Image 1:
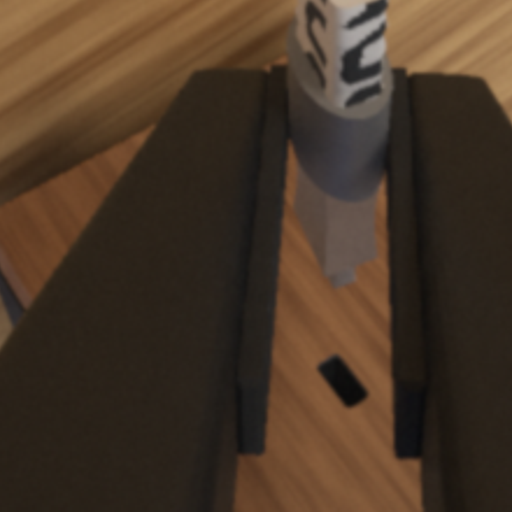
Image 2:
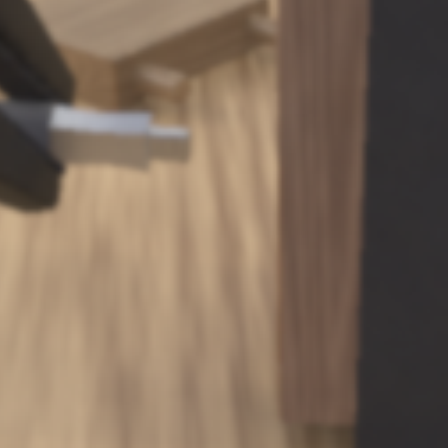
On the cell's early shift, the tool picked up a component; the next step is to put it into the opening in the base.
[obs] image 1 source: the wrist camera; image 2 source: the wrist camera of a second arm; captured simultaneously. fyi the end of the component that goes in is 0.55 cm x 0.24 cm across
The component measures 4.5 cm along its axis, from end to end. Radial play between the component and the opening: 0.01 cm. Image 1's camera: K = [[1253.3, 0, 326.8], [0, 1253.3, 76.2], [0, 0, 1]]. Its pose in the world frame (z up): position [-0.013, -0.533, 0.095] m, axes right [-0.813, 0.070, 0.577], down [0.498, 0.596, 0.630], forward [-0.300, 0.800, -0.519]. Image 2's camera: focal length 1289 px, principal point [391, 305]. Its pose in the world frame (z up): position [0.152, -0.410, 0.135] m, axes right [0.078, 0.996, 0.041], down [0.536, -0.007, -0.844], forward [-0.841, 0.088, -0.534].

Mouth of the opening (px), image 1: [342, 380]
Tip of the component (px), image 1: [333, 262]
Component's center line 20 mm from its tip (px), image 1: [336, 154]
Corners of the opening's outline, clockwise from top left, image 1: [316, 367], [336, 353], [368, 395], [348, 408]
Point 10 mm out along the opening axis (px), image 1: [343, 336]
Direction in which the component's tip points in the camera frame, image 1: [-0.01, 0.58, 0.81]
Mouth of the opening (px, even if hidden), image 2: [288, 131]
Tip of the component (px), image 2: [188, 146]
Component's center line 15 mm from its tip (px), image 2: [95, 139]
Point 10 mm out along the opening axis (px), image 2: [225, 128]
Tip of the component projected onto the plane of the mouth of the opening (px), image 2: [289, 150]
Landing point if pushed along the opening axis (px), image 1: [333, 341]

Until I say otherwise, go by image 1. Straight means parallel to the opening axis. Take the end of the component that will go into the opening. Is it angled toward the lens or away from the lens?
Away from the lens

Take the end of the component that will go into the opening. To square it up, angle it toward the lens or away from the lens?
Toward the lens

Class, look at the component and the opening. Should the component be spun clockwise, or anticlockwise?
anticlockwise

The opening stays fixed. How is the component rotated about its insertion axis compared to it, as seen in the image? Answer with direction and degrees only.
clockwise 13 degrees

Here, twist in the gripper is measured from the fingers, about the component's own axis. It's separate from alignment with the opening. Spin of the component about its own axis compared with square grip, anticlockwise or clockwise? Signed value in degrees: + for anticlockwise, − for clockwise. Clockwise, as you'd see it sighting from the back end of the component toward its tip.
24

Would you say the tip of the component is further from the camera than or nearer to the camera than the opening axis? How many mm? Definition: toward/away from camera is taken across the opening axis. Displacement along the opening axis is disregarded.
Further, 5 mm

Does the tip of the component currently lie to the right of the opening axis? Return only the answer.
No

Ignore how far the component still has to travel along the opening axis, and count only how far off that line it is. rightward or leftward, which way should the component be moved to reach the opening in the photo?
rightward

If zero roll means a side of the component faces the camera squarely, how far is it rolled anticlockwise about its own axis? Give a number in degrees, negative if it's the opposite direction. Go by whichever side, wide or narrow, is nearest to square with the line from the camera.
24
